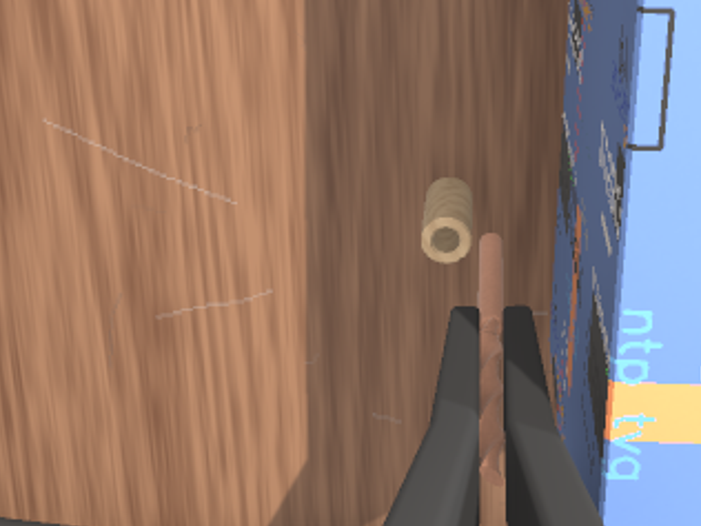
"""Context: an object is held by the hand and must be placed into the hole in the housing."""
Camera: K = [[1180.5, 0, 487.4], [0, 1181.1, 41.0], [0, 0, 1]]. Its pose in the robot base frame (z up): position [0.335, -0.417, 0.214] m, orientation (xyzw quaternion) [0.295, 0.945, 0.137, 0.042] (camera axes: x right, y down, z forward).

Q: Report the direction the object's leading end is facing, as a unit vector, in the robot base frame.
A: [-0.02, -0.03, -1.00]

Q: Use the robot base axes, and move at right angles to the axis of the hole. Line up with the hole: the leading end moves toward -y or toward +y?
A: -y

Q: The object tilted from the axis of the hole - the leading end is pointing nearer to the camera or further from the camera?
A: nearer

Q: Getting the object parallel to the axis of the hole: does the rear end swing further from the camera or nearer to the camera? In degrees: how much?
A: 2 degrees nearer

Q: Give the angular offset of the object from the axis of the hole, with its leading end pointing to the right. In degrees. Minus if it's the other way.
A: 0

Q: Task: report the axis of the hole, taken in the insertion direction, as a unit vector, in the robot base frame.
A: [0.00, 0.00, -1.00]
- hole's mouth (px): (446, 241)
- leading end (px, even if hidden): (491, 242)
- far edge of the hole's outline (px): (445, 253)
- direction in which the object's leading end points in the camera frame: [0.00, -0.32, 0.95]
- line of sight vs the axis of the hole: 26 degrees

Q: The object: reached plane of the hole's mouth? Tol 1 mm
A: yes
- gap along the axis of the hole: 0.2 mm
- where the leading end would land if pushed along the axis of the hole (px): (491, 241)
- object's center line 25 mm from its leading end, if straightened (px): (491, 311)
